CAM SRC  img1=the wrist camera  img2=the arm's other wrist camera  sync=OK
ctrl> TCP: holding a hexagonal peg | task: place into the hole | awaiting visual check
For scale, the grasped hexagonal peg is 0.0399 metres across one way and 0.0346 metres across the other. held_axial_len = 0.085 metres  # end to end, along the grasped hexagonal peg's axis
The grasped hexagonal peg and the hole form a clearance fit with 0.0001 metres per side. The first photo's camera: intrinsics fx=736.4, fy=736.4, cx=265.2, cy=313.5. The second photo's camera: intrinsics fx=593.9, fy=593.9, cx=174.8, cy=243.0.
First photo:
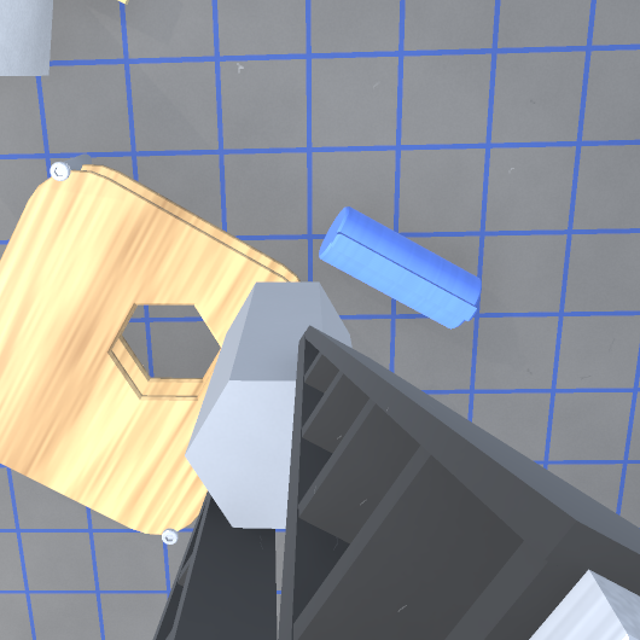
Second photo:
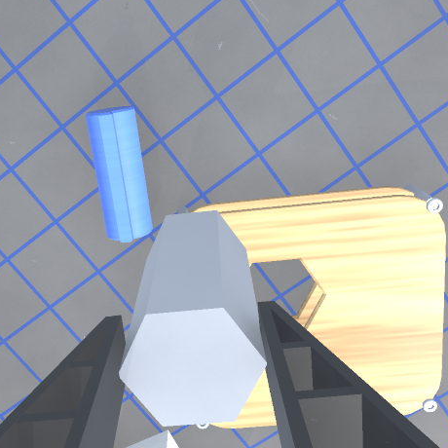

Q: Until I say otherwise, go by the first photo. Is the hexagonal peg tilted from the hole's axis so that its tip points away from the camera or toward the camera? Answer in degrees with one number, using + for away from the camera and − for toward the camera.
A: 1
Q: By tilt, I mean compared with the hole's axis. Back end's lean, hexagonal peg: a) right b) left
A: b
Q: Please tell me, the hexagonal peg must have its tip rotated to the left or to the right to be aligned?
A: To the left.
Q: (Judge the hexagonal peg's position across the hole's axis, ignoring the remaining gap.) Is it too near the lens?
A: Yes
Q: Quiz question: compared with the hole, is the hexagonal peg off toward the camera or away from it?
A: Toward it
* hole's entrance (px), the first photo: x=166, y=352
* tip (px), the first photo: x=287, y=333
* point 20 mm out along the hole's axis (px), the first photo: x=157, y=374
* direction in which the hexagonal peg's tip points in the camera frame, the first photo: [0.05, -0.28, 0.96]
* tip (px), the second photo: x=196, y=253
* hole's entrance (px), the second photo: x=277, y=298
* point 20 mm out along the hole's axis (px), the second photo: x=284, y=318
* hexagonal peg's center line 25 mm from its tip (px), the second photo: x=195, y=278
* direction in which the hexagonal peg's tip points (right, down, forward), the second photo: [0.05, -0.34, 0.94]
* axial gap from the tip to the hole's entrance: 17.0 mm
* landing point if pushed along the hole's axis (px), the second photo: x=196, y=240
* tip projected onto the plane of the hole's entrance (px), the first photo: x=288, y=317
